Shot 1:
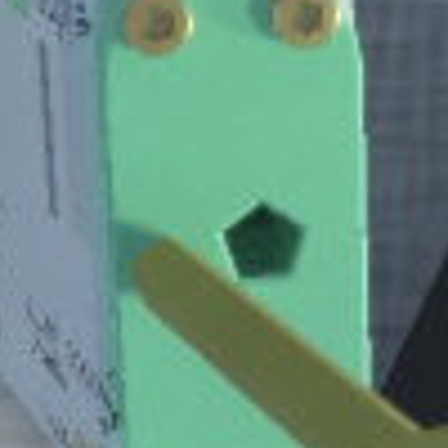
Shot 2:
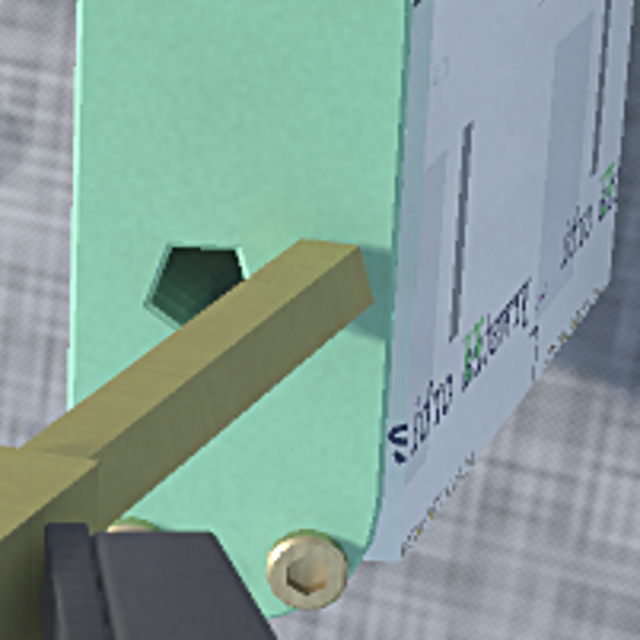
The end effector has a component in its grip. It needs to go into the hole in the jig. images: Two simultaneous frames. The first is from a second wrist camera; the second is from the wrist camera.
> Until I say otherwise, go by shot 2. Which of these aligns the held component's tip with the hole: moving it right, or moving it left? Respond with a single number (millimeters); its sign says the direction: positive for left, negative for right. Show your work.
Tip at (328, 280), hole at (202, 291)
Gap along the axis ≈ 1.1 mm
Pushed straight in, it lands at (329, 276)
Its miss has a component of 122.0 px right
Scale that way ≈ 13.08 px/mm
Offset = 122.0 / 13.08 = 9.3 mm
Final answer: 9.3

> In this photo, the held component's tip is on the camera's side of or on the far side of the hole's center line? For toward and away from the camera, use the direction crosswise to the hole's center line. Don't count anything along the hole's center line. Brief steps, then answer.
Shot 2: tip at (328, 280), hole at (202, 291)
Shot 1: tip at (165, 271), hole at (262, 244)
Let g be the gap along the axis, d the offset away from shot 2's camera, and s the offset to the right in shot 2
s ≈ 9.3 mm
In shot 2 it looks -3.2 mm out along the axis: 0.31 g + 0.95 d - 0.06 s = -3.2
In shot 1 it looks -0.6 mm out along the axis: 0.31 g - 0.87 d - 0.39 s = -0.6
Solving: g = 1.0 mm, d = -3.1 mm
Final answer: Camera's side

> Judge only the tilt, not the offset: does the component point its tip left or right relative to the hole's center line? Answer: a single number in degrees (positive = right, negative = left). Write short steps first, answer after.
Tip at (328, 280)
50 mm back along its center line: (76, 481)
If it were straight, that would be at (296, 518)
The difference has a component of 224.1 px left
At about 16.19 px/mm, that's 224.1 / 16.19 = 13.8 mm
Its back end leans asin(13.8 / 50) = 16° that way, so its tip points right
Final answer: 16

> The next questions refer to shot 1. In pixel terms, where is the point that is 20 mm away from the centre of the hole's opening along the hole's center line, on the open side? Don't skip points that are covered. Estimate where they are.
(284, 309)

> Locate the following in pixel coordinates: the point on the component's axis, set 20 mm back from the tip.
(240, 334)

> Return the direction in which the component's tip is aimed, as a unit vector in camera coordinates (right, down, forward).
[-0.41, -0.33, 0.85]

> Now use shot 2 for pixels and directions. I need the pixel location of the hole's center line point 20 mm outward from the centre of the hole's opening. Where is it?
(180, 374)

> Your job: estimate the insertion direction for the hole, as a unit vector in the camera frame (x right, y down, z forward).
[0.23, -0.33, 0.92]

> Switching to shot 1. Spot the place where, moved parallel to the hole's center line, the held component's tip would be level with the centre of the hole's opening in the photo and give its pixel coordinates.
(164, 267)
